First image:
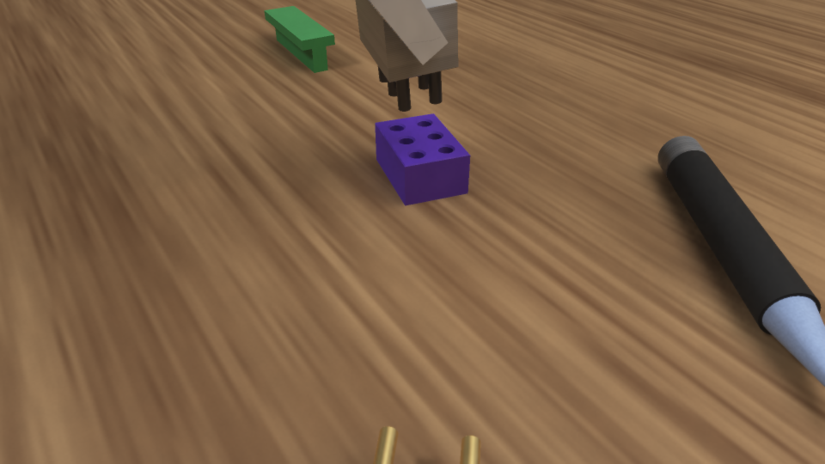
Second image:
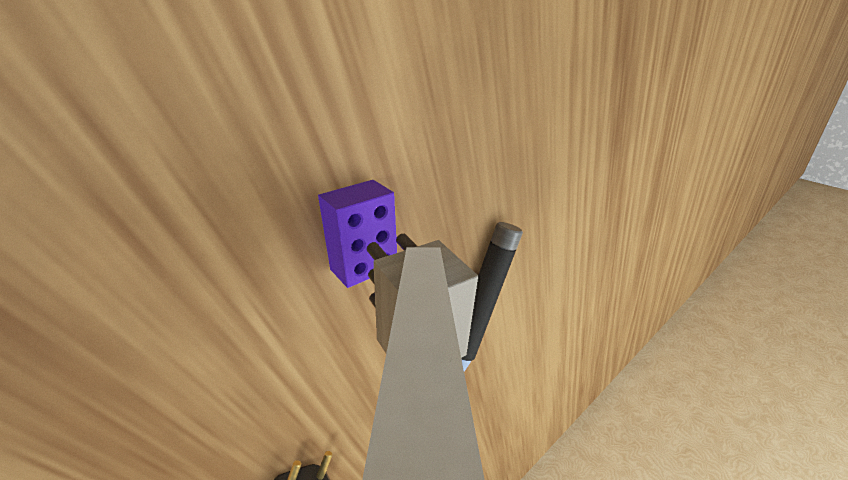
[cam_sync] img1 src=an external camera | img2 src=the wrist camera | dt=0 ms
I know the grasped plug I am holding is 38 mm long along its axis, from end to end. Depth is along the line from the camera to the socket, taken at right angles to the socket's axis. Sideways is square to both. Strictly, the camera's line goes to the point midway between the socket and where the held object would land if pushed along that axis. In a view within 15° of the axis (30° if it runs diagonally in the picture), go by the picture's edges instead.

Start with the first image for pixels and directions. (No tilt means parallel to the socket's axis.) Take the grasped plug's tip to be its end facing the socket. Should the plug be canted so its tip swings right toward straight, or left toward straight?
Left

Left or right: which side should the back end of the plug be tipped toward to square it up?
Right

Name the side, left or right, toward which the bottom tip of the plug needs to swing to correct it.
left

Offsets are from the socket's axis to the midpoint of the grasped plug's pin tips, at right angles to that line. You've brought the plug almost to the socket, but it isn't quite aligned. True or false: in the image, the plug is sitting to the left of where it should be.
True

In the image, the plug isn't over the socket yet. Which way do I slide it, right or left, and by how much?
Right, 4.2 mm

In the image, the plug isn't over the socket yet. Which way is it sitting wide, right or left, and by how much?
Left, 4.2 mm

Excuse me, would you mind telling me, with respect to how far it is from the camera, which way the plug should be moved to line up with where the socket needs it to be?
Farther from the camera

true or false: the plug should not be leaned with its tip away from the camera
true

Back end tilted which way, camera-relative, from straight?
Toward the camera.

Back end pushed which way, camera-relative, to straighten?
Away from the camera.
